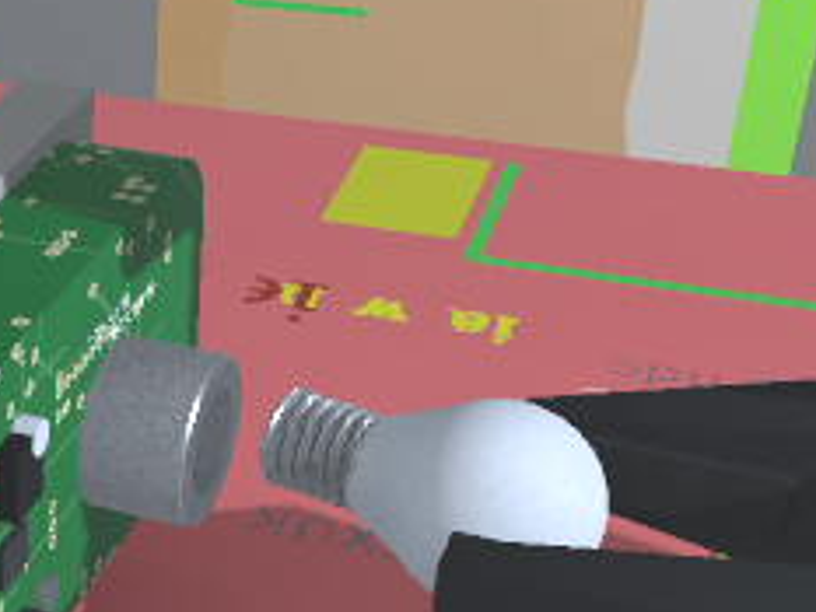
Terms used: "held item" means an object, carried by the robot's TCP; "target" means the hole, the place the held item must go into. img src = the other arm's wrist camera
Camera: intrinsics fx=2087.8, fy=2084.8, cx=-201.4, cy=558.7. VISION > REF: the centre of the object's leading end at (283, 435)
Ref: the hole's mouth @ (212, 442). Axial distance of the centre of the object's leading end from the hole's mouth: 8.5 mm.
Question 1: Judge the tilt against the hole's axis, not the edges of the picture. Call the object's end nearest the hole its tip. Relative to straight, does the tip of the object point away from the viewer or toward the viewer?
away

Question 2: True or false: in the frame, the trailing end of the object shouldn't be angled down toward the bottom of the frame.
True

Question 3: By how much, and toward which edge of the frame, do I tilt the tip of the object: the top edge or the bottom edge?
6° toward the bottom edge
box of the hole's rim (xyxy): [193, 389, 231, 495]
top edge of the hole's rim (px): (225, 388)
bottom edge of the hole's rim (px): (200, 495)
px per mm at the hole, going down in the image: 8.4
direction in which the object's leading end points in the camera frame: [-0.75, -0.33, 0.58]
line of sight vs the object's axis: 66°
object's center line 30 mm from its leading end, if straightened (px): (546, 490)
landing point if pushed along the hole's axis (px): (214, 420)
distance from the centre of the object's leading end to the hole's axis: 0.0030 m
